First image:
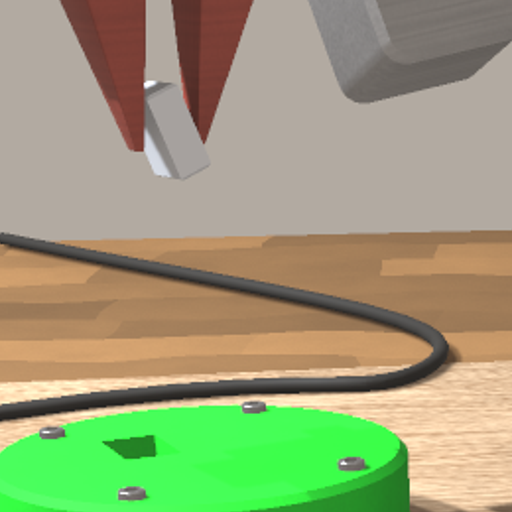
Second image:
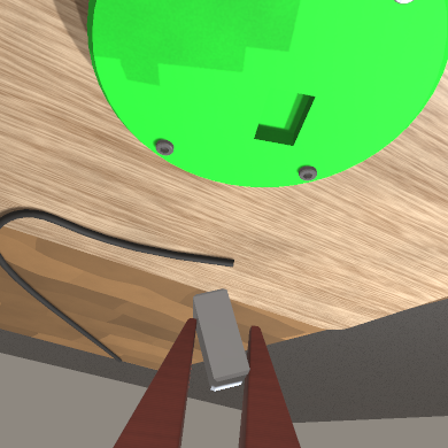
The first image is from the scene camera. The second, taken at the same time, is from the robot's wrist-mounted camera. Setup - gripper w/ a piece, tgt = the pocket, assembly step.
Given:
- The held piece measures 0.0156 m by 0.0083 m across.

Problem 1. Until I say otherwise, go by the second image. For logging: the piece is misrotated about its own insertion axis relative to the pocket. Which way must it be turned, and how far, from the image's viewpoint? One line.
clockwise 5 degrees

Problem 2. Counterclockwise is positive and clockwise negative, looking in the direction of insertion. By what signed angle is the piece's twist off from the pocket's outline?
+5°

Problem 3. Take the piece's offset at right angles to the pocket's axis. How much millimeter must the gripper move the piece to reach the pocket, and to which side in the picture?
16 mm to the right

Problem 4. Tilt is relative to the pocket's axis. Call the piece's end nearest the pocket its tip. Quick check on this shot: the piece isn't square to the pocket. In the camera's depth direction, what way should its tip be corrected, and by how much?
Away from the camera, 4°

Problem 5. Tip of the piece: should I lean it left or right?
Right.

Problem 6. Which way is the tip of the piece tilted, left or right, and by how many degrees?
Left, 21 degrees

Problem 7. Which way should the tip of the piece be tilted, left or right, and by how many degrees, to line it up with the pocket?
Right, 21 degrees

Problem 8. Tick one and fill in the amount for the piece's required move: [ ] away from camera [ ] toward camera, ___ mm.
Toward camera, 1 mm

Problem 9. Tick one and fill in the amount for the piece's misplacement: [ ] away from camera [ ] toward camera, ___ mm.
Away from camera, 1 mm
